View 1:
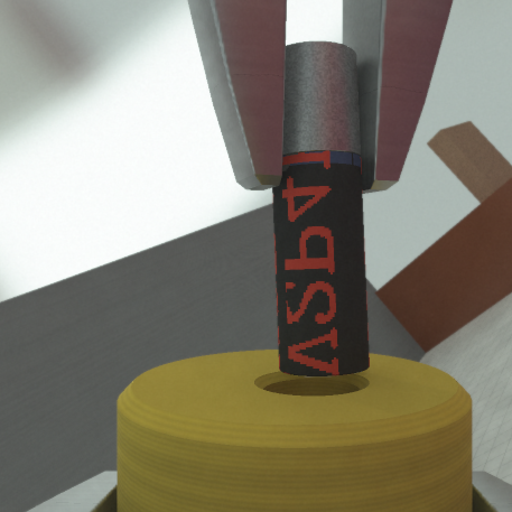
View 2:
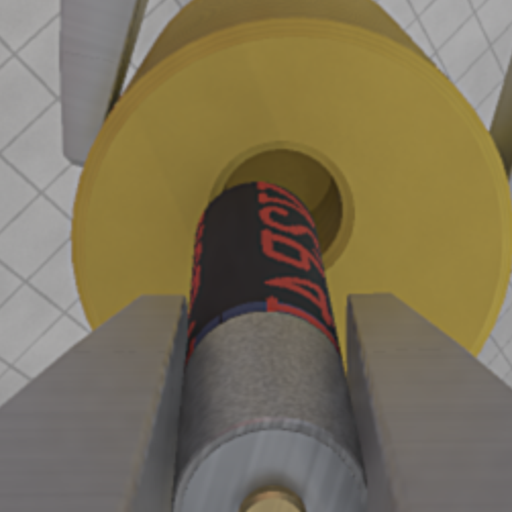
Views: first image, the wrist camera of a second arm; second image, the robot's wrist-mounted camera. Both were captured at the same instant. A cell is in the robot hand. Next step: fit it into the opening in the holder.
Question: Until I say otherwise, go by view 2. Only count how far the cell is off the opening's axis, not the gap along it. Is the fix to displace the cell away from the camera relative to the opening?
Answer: No
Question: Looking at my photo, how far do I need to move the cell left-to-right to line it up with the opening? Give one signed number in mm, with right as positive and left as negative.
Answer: +3.1 mm
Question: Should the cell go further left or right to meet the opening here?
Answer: right
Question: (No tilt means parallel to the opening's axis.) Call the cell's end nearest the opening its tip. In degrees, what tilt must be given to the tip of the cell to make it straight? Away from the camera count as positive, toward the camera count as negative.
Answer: +3°
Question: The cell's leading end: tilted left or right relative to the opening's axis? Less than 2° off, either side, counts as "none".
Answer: none
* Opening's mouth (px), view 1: (311, 381)
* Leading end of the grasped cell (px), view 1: (324, 369)
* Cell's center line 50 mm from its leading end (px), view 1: (311, 56)
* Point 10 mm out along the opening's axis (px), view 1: (311, 315)
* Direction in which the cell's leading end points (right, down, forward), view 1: [0.04, 1.00, -0.03]
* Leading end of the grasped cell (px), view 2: (255, 239)
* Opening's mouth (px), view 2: (281, 213)
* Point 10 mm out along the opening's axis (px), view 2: (283, 243)
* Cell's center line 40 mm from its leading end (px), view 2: (267, 435)
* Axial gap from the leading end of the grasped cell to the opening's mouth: 1.1 mm
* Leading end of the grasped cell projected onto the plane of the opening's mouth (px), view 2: (255, 236)
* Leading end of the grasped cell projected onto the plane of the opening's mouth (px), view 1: (324, 376)
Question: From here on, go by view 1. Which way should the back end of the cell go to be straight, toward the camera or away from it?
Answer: Toward the camera, by 2°.
